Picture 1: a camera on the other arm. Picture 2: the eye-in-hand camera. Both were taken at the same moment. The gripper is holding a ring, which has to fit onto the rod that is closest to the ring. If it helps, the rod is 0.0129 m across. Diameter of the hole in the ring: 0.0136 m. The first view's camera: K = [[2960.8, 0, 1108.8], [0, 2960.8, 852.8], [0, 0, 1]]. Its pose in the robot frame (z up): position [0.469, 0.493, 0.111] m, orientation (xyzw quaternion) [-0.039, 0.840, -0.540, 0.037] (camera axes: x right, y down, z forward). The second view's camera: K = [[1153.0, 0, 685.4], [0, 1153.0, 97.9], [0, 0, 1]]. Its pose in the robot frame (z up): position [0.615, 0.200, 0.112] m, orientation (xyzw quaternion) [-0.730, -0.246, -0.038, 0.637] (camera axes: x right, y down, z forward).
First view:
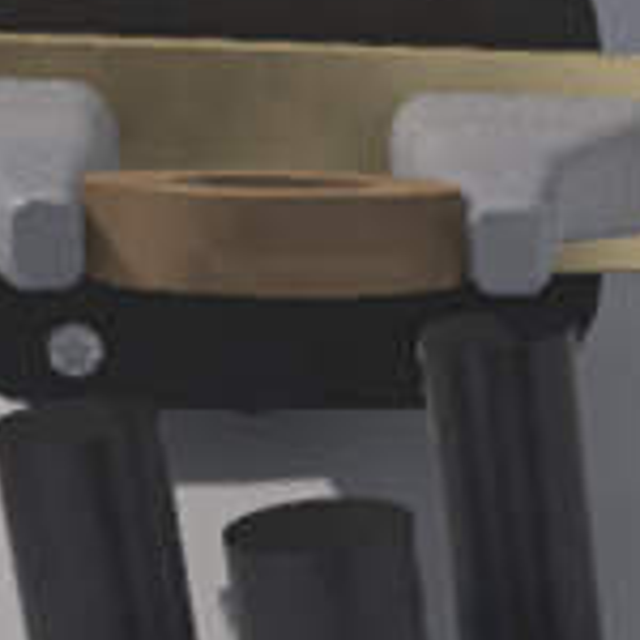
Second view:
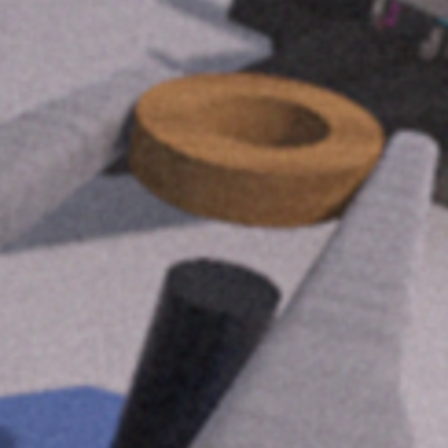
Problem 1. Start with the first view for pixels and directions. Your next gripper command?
Tilt the ring's top 6° left and 7° closer to the camera, pivoting on its bottom. Move the ring 5.2 mm closer to the camera. Then slide it straight on.
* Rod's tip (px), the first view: [318, 525]
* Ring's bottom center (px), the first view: [279, 277]
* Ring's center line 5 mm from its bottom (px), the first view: [276, 201]
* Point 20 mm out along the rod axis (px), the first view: [278, 232]
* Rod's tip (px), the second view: [224, 285]
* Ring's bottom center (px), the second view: [255, 173]
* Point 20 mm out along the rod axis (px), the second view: [278, 125]
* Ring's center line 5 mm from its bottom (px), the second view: [262, 130]
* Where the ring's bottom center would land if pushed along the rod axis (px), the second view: [211, 304]
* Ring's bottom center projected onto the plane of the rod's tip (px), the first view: [310, 503]
